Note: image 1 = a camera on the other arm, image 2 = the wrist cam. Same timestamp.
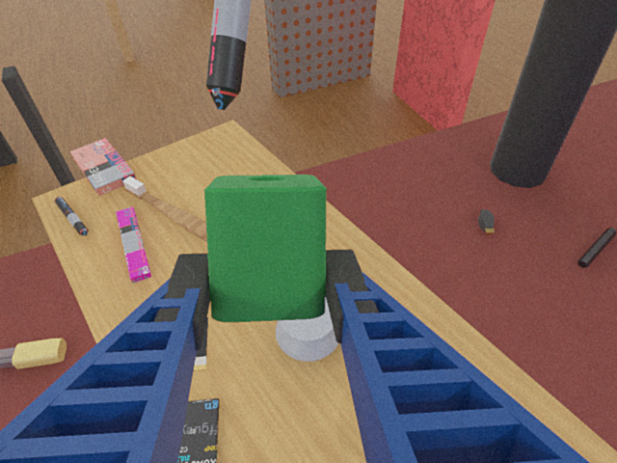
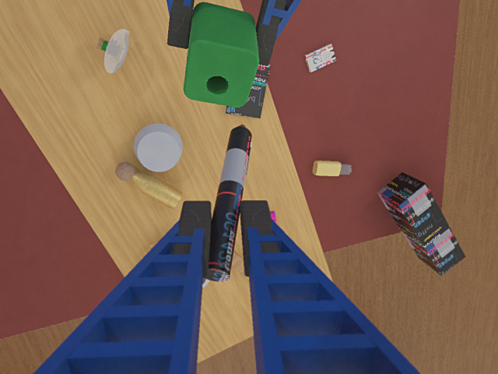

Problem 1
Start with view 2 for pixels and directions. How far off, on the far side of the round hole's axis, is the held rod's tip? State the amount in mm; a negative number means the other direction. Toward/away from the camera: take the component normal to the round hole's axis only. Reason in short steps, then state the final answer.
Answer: View 2: tip at [242, 126], round hole at [217, 85]
View 1: tip at [221, 109], round hole at [267, 178]
Let g be the gap along the axis, d the offset away from view 2's camera, and s the offset to the right in view 2
s ≈ 10.1 mm
In view 2 it looks 15.2 mm out along the axis: 0.59 g + 0.81 d - 0.05 s = 15.2
In view 1 it looks 17.7 mm out along the axis: 0.99 g + 0.11 d - 0.03 s = 17.7
Solving: g = 17.4 mm, d = 6.7 mm
Answer: 6.7
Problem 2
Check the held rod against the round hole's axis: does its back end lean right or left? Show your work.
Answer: Tip at [242, 126]
50 mm back along its center line: [222, 231]
If it were straight, that would be at [247, 232]
The difference has a component of 24.9 px left
At about 3.14 px/mm, that's 24.9 / 3.14 = 7.9 mm
Its back end leans asin(7.9 / 50) = 9° that way, so its tip points right
Answer: Left
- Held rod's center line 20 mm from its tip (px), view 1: [230, 27]
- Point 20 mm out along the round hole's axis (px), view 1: [265, 98]
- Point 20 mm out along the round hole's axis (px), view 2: [216, 117]
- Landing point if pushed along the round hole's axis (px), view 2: [241, 99]
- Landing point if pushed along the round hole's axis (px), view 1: [224, 177]
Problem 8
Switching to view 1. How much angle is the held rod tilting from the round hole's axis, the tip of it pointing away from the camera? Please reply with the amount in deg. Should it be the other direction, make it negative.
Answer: -2
